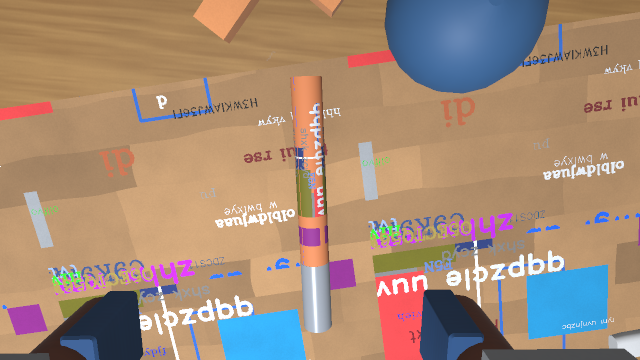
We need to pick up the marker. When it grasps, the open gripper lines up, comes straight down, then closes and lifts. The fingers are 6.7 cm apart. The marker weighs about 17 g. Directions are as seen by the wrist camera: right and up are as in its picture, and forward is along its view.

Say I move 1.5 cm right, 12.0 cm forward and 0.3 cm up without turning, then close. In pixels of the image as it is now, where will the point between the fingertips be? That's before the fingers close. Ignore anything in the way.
[330, 235]

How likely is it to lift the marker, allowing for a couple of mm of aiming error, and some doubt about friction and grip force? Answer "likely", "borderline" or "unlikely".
borderline
